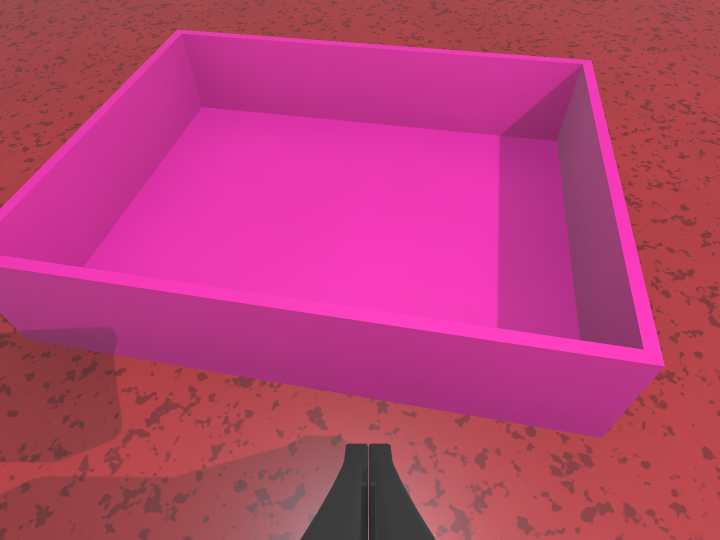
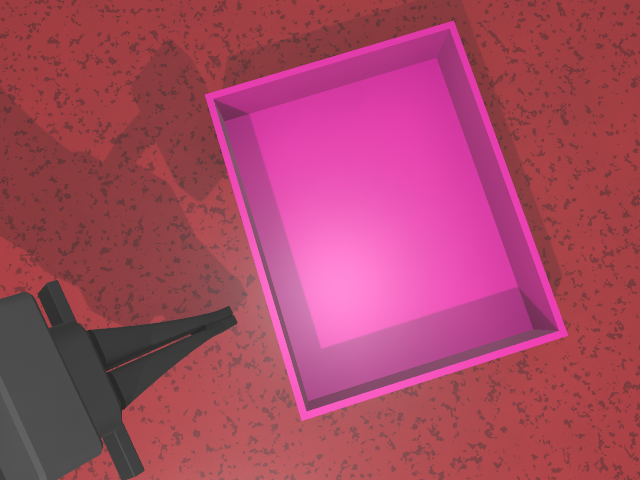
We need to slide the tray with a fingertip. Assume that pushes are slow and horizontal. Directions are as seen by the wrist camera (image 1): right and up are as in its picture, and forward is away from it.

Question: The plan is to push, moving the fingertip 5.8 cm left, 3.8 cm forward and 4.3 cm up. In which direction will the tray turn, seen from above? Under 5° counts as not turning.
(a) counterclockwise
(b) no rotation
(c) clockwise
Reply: c

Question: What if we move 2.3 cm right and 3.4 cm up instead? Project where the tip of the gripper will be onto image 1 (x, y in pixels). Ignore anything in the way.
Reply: (455, 344)
